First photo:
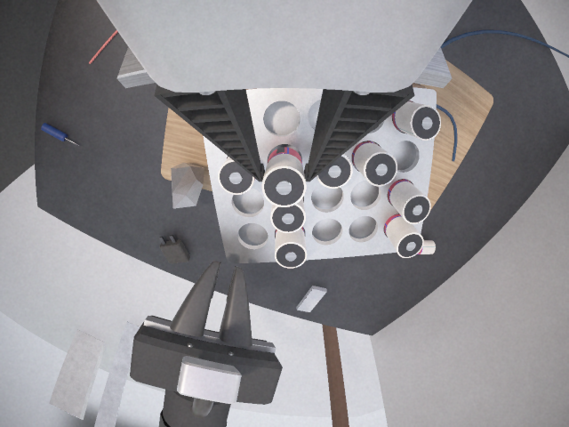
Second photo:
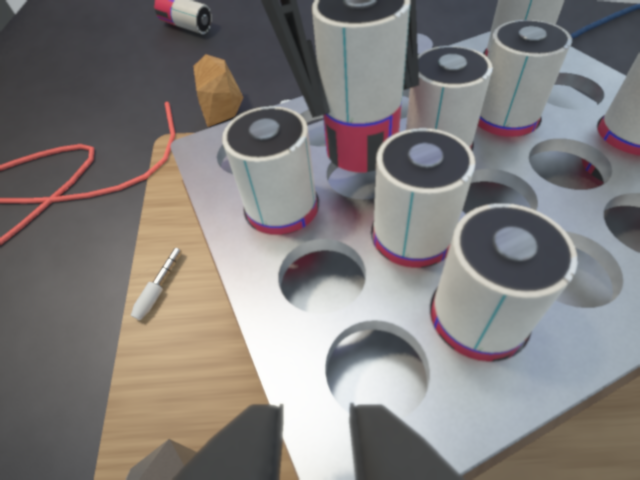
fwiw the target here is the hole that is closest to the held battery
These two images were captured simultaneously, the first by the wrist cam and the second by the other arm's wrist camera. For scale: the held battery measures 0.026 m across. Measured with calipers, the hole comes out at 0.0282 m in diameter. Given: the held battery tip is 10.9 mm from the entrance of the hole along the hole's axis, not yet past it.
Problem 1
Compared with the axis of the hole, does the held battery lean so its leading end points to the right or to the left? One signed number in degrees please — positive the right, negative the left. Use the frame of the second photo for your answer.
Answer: 1
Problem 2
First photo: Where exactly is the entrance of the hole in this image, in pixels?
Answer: (284, 161)
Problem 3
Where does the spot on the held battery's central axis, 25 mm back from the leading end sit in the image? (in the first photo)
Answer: (284, 173)
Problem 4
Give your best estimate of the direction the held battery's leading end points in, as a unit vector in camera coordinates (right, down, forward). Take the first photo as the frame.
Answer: [0.01, -0.45, 0.89]
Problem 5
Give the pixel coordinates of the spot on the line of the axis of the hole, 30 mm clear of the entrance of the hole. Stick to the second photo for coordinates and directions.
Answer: (363, 104)
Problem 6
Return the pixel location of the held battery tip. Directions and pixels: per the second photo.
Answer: (361, 148)
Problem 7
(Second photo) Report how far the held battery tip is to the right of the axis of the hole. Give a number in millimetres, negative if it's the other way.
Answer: -0.4
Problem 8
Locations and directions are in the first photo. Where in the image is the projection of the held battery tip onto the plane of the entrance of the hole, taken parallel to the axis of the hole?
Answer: (284, 159)
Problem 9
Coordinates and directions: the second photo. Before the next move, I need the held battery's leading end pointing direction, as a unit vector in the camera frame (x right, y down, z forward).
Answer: [0.09, 0.60, 0.79]
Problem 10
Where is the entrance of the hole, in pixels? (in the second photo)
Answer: (362, 172)
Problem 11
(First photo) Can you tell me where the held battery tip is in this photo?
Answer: (284, 163)
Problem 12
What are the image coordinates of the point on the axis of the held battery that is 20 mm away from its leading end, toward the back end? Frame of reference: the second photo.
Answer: (361, 100)
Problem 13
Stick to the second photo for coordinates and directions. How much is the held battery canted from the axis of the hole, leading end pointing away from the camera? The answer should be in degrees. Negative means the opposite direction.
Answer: 0
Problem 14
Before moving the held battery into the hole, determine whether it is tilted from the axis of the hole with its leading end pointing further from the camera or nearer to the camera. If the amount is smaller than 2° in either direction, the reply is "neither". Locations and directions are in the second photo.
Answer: neither
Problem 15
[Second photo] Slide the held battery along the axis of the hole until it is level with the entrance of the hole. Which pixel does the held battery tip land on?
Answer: (361, 170)
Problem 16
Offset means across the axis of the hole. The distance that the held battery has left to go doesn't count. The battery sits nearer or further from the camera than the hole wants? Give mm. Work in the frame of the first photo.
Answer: Nearer, 1.1 mm.
